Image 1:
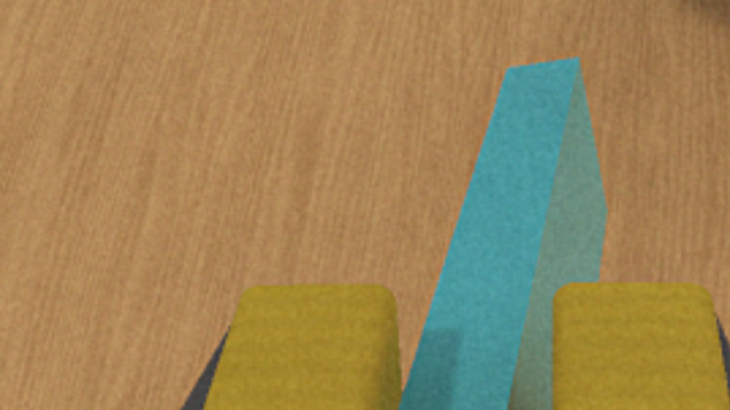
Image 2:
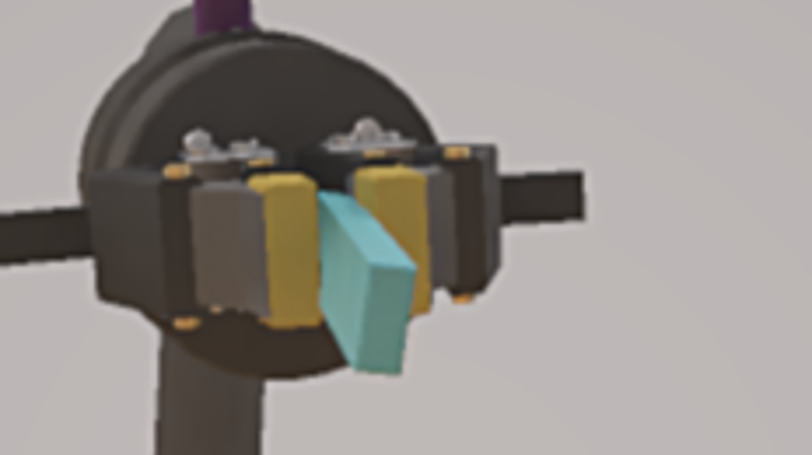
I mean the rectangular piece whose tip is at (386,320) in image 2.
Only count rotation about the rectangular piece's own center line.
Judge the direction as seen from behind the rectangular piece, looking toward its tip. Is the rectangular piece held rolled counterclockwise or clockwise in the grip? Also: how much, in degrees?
Counterclockwise, 10°
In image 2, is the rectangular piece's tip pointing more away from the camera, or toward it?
Toward
